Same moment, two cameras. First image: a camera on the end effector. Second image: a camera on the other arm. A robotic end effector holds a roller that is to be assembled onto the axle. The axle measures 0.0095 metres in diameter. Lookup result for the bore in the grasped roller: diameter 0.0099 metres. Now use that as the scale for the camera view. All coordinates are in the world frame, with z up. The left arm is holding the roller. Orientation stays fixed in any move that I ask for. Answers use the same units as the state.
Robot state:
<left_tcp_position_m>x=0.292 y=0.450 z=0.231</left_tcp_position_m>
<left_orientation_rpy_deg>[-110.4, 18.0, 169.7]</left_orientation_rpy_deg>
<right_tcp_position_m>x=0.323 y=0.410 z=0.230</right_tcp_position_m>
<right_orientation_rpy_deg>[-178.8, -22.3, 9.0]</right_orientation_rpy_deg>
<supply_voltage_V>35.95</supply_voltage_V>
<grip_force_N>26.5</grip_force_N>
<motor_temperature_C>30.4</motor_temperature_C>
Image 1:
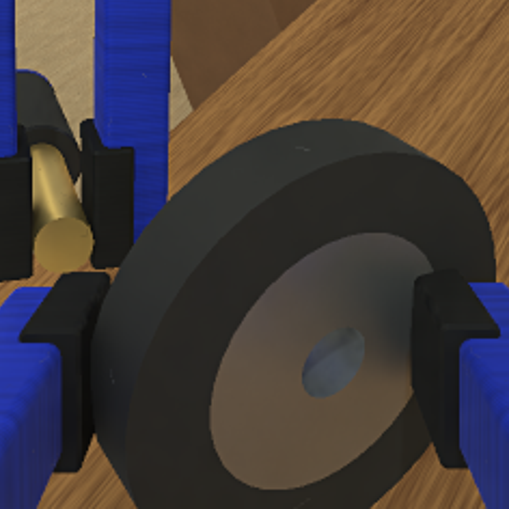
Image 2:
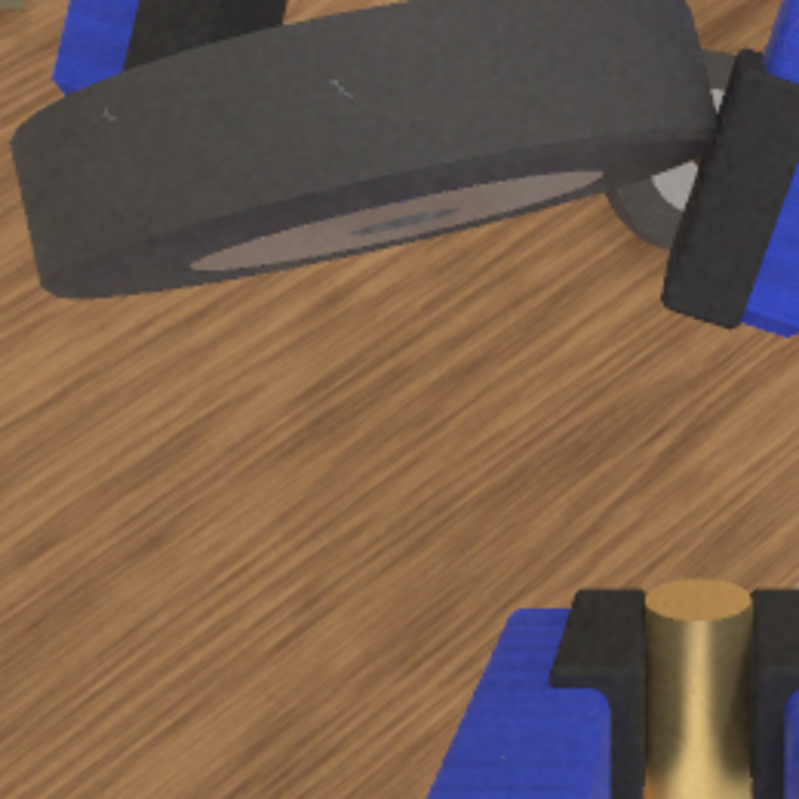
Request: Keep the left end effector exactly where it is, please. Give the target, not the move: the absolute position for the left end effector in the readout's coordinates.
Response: x=0.292 y=0.450 z=0.231
